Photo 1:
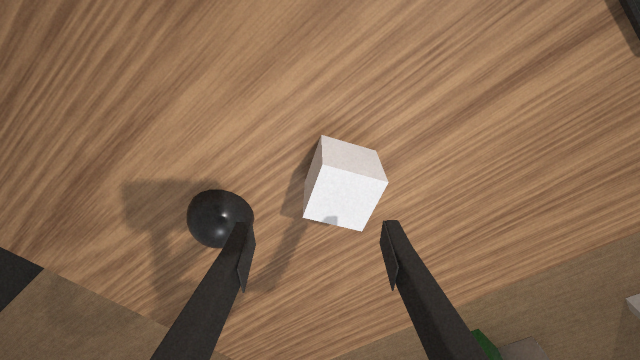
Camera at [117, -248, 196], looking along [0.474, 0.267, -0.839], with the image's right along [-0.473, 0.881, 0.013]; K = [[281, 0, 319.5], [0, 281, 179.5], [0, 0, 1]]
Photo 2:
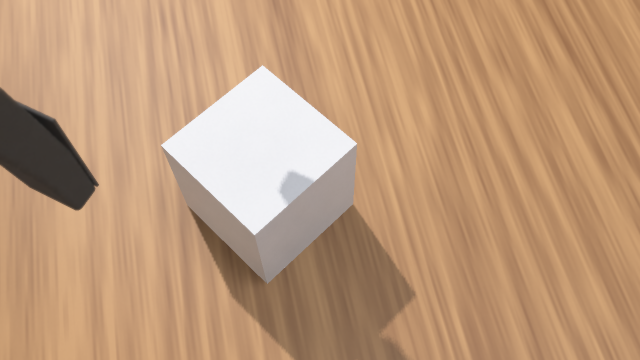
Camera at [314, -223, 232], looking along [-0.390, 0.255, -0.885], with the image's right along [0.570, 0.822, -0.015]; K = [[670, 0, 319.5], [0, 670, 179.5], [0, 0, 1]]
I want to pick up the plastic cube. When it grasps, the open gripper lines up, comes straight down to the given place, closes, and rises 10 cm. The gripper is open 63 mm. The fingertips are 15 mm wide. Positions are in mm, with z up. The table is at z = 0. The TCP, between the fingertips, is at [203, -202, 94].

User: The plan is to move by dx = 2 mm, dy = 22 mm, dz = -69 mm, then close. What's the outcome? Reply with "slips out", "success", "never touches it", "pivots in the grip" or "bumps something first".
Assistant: success

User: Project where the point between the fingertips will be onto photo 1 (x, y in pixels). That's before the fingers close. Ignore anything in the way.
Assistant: [341, 178]

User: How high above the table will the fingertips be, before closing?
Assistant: 25 mm

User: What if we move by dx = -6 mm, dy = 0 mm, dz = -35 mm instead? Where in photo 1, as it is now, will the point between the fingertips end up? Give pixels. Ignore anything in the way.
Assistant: [322, 184]

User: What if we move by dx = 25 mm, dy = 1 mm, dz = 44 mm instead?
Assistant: [291, 349]

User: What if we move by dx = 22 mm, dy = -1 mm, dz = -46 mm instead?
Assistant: [300, 206]

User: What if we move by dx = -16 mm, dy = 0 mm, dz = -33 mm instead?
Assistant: [330, 174]

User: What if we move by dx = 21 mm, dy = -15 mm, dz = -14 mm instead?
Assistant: [276, 231]

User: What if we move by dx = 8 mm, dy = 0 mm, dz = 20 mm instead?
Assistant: [309, 274]

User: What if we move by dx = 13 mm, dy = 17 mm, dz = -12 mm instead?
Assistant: [333, 243]

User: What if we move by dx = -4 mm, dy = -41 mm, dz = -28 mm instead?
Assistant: [252, 164]
